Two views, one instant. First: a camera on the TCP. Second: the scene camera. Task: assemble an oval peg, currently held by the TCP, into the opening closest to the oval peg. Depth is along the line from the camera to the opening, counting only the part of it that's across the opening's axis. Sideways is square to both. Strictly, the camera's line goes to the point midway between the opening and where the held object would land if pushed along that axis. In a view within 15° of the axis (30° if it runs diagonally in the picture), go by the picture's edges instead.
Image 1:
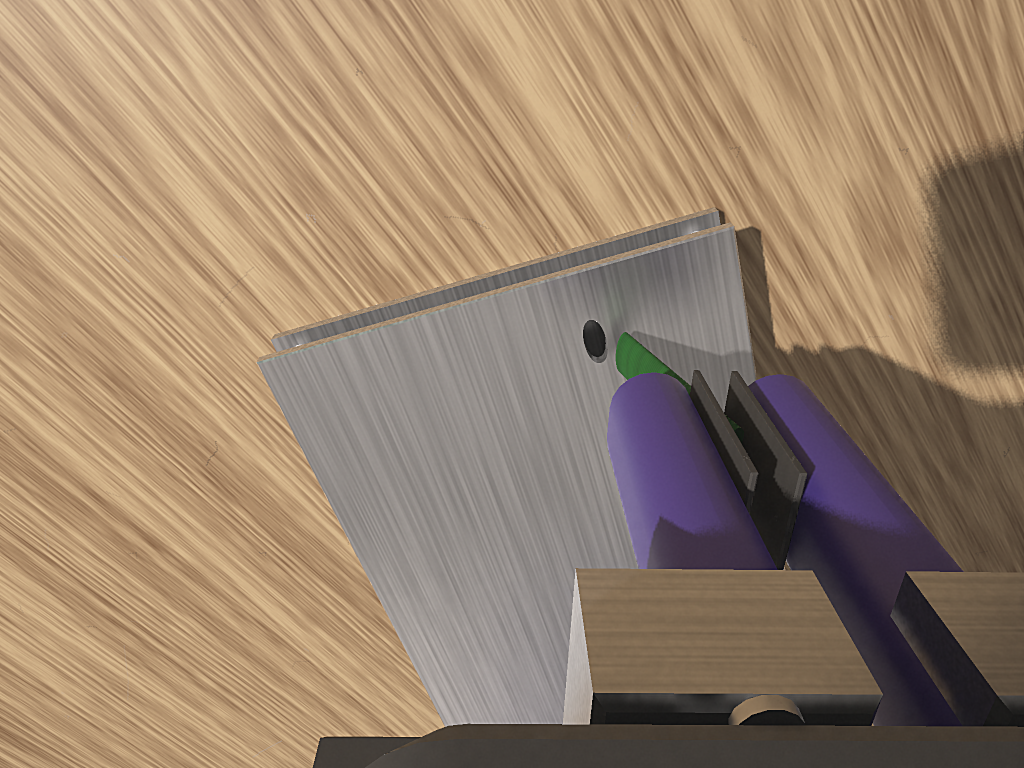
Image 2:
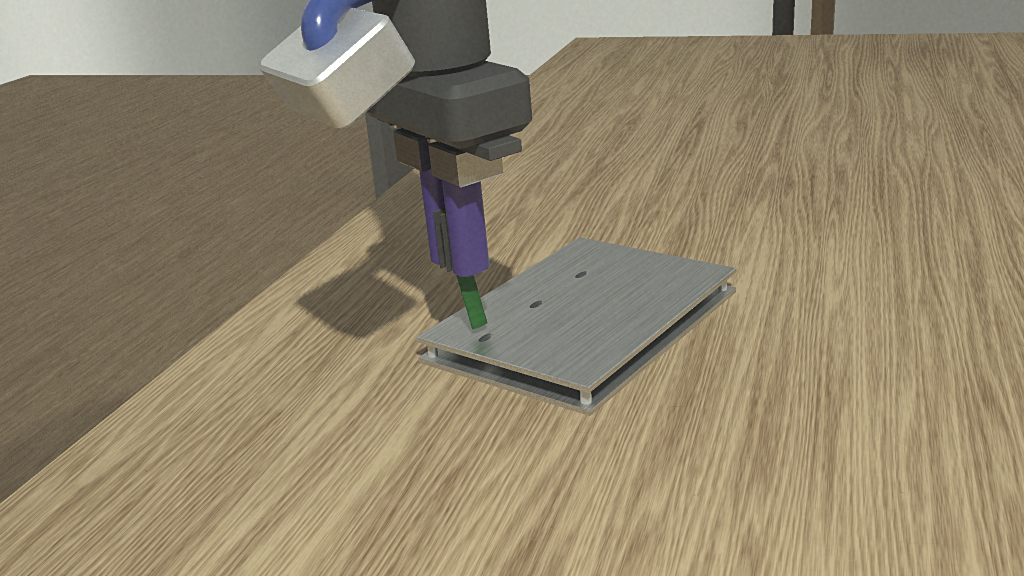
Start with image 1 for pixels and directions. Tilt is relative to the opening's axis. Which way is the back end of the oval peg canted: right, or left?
It's canted right.
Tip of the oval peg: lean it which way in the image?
Right
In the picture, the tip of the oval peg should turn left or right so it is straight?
right
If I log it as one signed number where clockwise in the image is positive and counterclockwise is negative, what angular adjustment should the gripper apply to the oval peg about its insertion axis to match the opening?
-17.8°
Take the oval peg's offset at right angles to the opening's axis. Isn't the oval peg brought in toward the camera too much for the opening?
No
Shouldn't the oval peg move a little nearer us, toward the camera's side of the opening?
Yes
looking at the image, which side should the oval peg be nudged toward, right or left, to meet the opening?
left
